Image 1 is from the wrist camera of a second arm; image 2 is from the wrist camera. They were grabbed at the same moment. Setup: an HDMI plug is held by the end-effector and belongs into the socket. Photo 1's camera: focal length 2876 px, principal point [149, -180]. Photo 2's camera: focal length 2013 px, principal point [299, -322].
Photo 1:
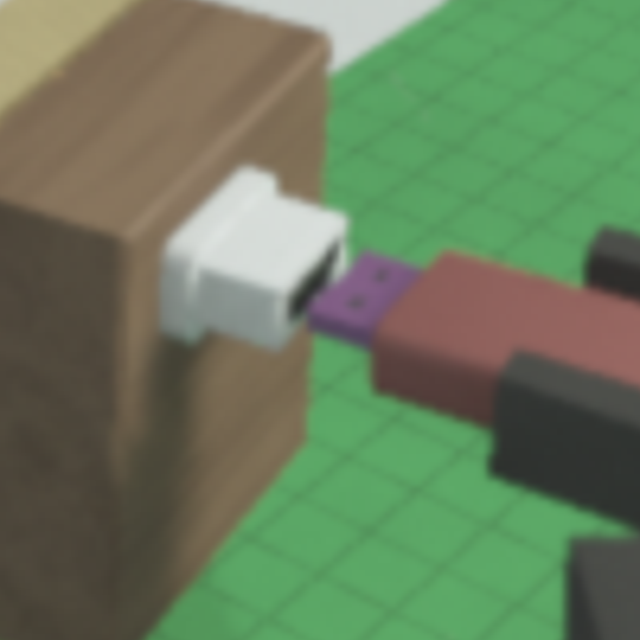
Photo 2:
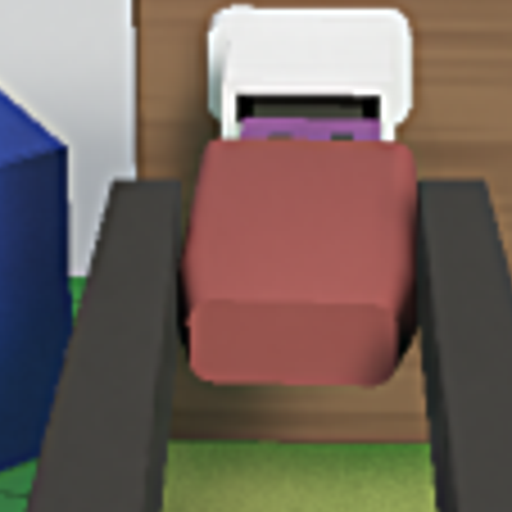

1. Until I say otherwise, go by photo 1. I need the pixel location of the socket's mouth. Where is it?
[312, 282]
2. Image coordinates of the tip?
[334, 296]
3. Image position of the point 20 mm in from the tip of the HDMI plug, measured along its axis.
[501, 347]
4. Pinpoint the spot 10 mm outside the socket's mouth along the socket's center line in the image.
[396, 308]
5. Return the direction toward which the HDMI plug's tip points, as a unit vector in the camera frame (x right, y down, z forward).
[-0.86, -0.20, 0.46]
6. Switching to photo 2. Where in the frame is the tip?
[313, 138]
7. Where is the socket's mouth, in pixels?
[308, 116]
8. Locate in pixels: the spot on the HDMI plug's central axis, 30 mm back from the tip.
[297, 292]
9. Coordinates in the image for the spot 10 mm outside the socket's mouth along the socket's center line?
[307, 164]
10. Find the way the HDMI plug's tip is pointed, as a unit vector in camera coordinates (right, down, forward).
[0.05, -0.22, 0.97]
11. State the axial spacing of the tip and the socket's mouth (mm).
2 mm
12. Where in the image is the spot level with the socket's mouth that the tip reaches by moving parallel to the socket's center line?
[313, 127]
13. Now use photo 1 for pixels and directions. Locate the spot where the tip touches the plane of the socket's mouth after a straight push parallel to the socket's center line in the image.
[314, 289]
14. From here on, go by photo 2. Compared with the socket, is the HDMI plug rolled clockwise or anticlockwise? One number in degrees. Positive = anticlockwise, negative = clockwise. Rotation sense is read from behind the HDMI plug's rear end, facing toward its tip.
0
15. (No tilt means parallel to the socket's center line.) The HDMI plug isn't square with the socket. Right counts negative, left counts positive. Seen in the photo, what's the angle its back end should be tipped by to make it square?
-2°
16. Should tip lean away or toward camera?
toward
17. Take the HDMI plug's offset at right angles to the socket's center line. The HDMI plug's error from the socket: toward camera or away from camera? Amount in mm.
Away from camera, 1 mm.
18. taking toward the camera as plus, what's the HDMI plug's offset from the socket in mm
-1 mm
